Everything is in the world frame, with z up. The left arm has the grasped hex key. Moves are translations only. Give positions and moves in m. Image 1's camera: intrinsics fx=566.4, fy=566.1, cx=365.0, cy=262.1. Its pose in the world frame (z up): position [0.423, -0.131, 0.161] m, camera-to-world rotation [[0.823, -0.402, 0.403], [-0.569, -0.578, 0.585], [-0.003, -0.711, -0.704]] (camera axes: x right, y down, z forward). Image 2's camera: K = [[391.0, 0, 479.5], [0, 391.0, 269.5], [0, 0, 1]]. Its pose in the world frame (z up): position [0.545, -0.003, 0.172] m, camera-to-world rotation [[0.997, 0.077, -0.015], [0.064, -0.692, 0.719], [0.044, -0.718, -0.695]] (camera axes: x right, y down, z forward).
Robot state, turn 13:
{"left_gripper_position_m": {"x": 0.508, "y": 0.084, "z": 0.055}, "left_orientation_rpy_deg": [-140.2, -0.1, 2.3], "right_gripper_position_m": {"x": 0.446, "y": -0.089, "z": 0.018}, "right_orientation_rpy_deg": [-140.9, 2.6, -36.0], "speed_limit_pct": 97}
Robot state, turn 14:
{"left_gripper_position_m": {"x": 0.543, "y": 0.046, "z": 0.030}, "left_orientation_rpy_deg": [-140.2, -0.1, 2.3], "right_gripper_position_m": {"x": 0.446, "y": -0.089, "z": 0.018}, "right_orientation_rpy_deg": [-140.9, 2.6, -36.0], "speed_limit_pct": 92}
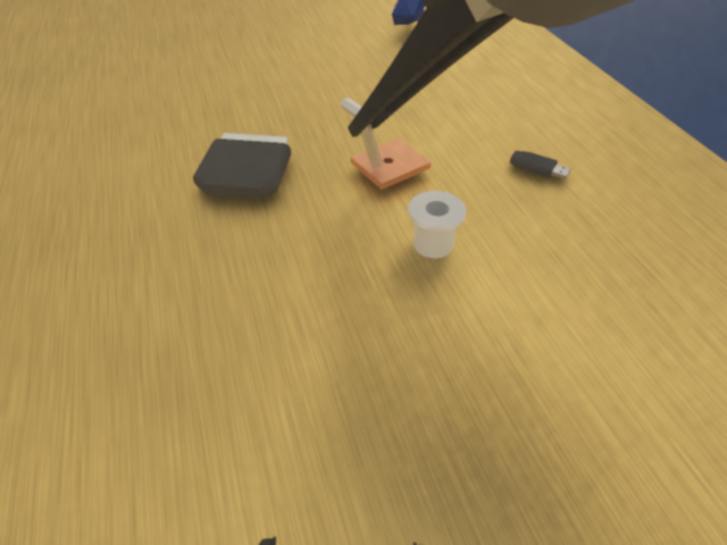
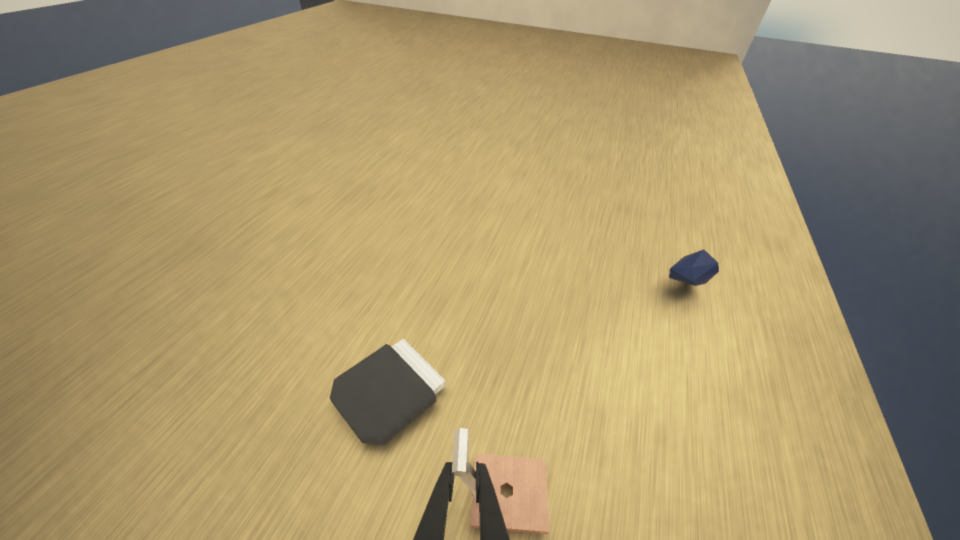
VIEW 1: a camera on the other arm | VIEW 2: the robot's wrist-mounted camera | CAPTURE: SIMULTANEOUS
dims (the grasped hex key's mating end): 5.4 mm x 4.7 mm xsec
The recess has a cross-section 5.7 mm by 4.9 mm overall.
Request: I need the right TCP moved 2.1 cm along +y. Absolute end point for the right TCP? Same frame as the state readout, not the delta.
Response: {"x": 0.446, "y": -0.068, "z": 0.018}
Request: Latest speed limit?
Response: 92%
